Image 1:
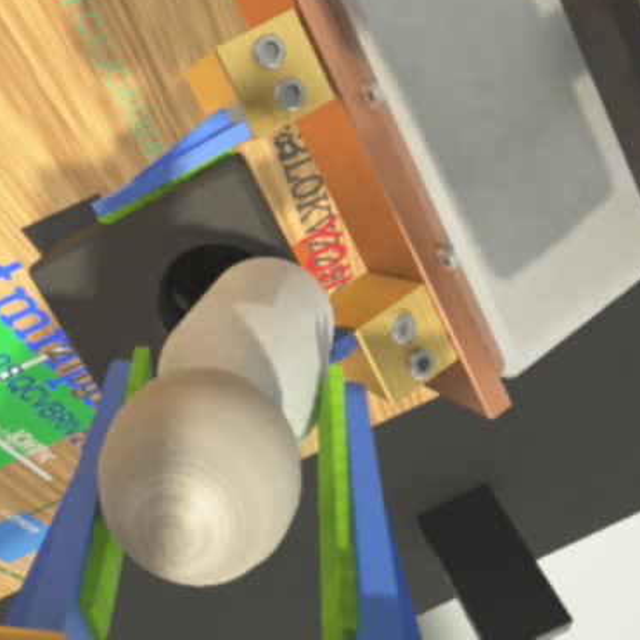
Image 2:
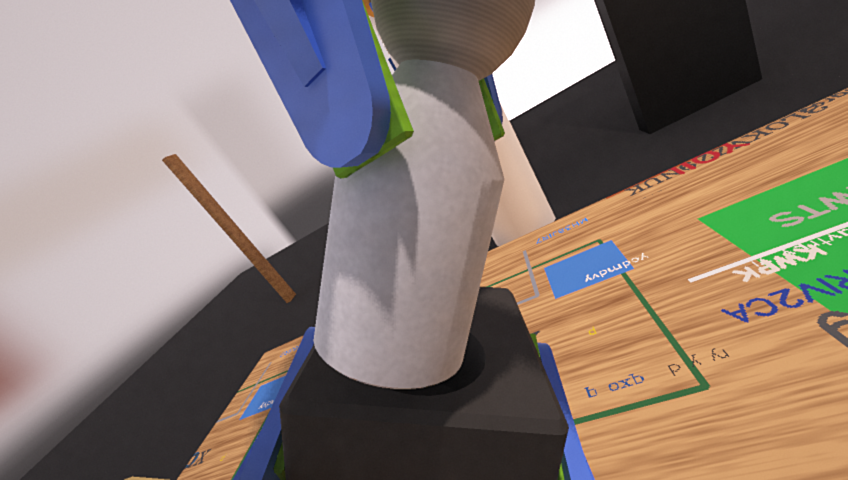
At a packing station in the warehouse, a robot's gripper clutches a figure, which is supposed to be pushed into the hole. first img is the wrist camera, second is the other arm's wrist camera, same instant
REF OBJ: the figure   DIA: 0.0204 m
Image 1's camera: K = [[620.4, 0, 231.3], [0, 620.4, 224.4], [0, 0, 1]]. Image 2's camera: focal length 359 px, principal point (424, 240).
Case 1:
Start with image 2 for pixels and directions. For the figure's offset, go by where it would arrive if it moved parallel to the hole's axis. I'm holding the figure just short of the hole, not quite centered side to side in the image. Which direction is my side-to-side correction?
Rightward.
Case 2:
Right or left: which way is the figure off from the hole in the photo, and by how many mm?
Left, 5 mm
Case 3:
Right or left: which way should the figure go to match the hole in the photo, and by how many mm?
Right, 5 mm
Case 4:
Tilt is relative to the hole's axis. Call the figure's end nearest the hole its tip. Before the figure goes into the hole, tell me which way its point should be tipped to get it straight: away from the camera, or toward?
Away
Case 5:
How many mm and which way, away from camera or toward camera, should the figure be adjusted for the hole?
7 mm away from the camera.
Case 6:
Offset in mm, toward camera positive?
7 mm
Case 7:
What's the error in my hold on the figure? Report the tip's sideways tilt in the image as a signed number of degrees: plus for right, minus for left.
-8°
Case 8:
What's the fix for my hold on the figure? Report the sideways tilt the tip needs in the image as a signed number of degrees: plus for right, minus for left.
8°
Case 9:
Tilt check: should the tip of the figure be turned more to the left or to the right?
right
